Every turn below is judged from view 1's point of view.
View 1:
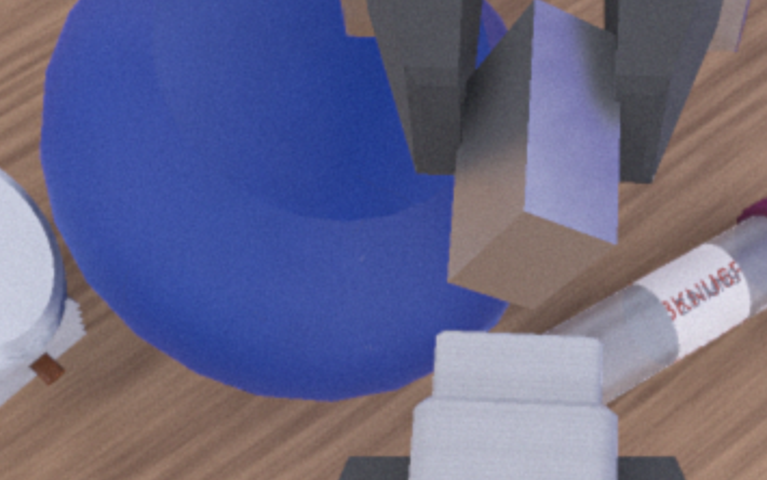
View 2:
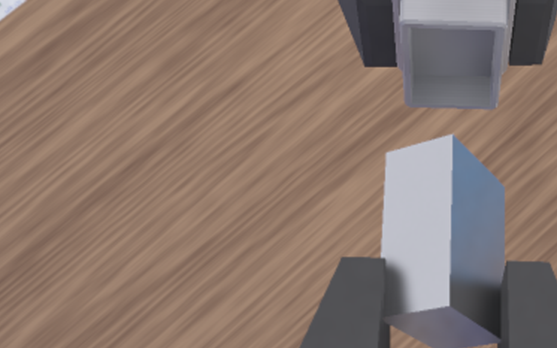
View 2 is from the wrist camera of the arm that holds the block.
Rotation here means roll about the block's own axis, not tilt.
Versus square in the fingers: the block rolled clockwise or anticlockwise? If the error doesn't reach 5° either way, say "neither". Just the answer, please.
Clockwise
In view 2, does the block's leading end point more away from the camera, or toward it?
Away
